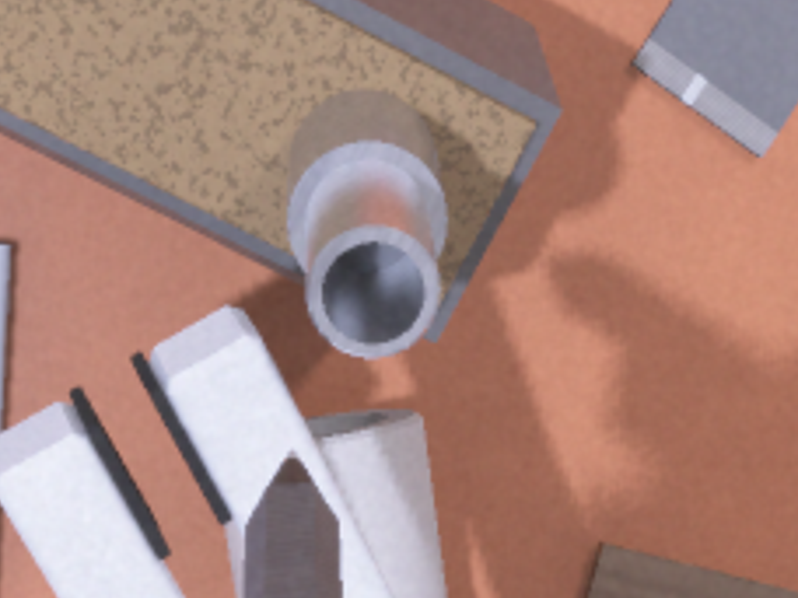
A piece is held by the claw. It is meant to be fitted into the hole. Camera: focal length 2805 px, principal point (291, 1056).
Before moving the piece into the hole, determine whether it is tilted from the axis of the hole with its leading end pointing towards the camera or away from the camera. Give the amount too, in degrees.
0.0°

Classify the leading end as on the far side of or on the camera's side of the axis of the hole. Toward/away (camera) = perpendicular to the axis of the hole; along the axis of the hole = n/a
far side

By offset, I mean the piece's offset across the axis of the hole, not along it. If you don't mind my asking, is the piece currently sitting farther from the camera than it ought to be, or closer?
farther
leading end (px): (292, 454)
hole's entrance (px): (373, 293)
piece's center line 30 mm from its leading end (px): (292, 568)
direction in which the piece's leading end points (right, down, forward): [0.00, -0.53, 0.85]
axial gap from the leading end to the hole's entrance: 25 mm
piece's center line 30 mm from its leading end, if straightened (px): (292, 568)
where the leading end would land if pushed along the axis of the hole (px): (292, 374)
